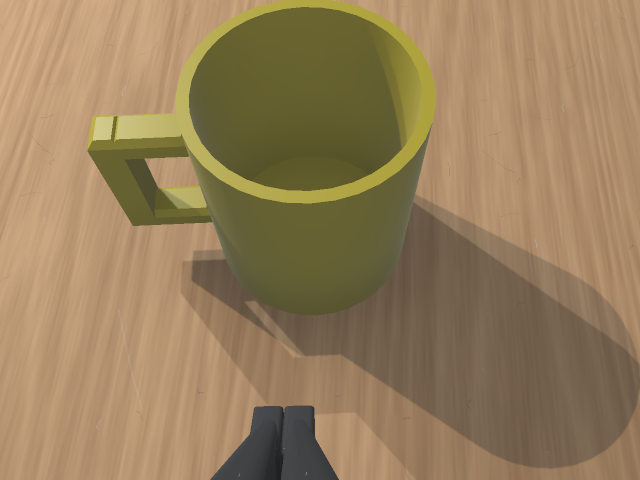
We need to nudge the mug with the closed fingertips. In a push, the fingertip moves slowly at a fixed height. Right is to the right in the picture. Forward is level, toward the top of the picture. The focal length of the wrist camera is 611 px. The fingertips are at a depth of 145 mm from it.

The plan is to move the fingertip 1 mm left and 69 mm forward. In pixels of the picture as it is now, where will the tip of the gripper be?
(288, 178)

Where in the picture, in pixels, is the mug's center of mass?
(291, 182)

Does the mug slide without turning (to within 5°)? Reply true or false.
true

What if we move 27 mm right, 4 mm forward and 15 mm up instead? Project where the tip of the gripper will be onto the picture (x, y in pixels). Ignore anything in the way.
(403, 393)
